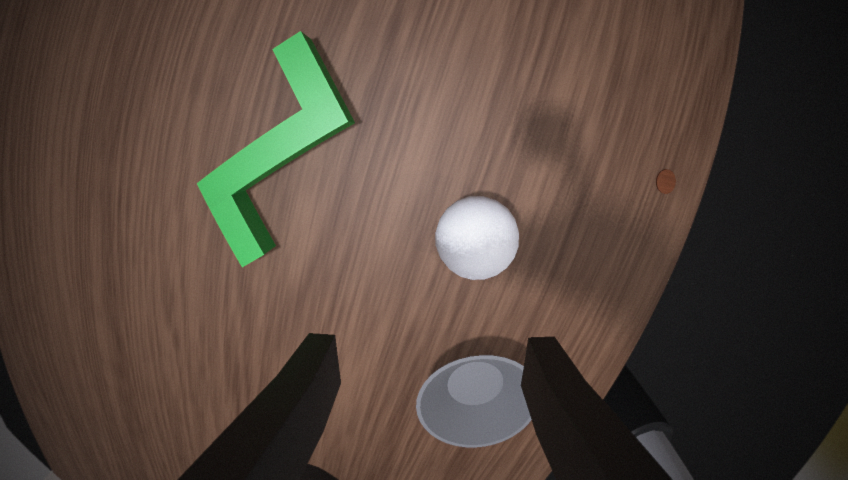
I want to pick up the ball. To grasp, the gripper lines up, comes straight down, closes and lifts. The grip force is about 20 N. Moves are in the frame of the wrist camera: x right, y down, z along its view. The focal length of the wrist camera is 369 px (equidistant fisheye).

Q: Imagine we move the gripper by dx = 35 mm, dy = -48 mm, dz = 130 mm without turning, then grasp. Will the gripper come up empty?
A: No.

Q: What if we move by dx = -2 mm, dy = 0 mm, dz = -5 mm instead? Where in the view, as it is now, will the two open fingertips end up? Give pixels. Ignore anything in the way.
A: [329, 364] and [523, 368]

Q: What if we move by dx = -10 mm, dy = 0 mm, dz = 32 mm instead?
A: [332, 335] and [481, 339]

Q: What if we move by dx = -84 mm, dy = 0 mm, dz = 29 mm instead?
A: [189, 325] and [308, 338]

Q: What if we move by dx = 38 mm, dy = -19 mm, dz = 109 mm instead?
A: [437, 276] and [537, 276]
